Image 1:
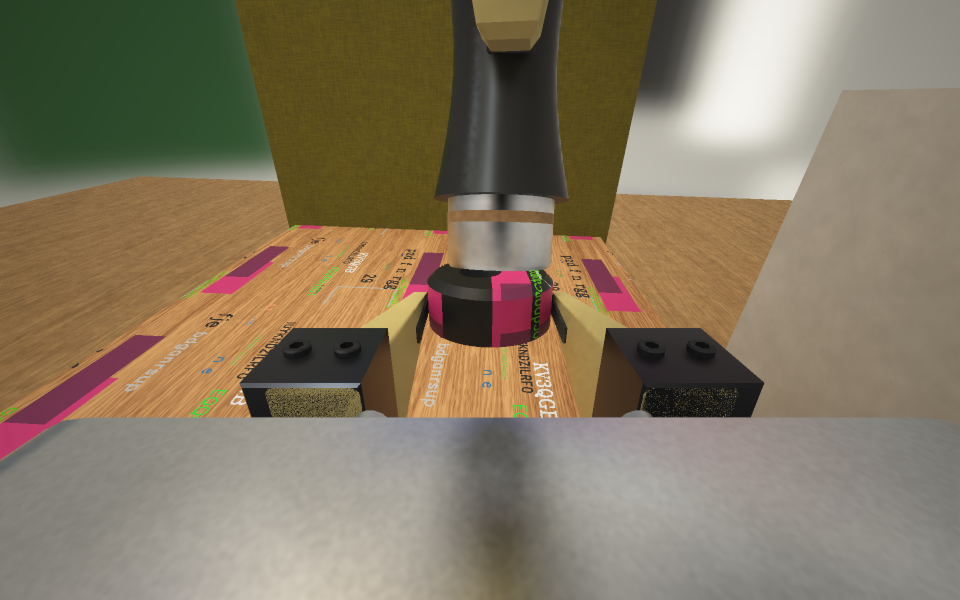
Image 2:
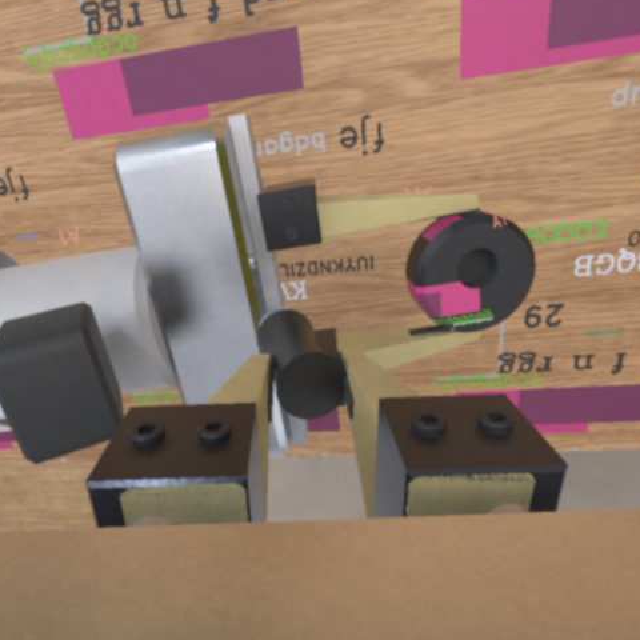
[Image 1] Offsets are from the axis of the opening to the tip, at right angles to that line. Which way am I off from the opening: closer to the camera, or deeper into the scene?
Closer to the camera.
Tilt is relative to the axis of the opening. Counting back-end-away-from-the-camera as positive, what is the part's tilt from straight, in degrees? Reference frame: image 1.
10.7 degrees
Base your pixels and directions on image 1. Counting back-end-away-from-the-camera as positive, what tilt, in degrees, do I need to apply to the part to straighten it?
-10.7 degrees
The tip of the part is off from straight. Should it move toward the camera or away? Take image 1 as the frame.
away
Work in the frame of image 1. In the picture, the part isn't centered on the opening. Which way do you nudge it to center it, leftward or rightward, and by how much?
Leftward, 3.3 mm
